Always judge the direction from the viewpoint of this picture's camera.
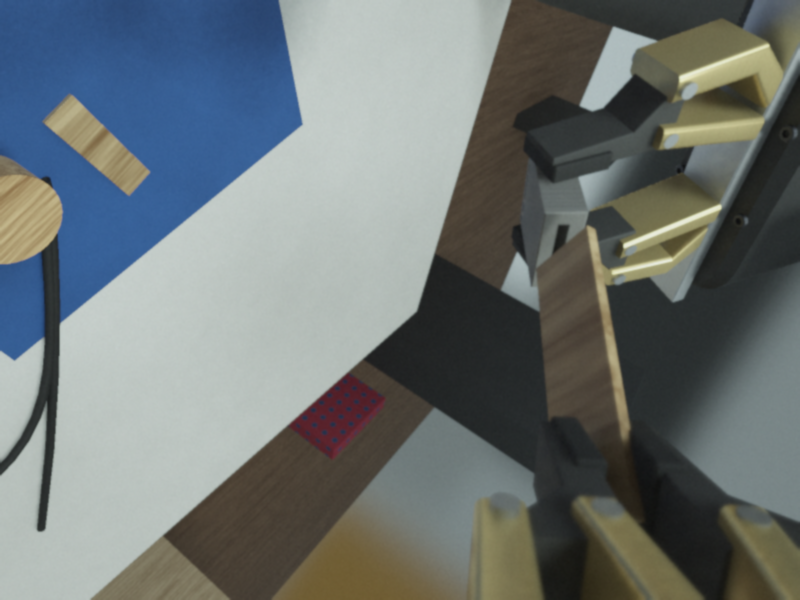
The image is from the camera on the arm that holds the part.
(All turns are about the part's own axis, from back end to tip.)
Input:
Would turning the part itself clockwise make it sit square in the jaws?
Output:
no
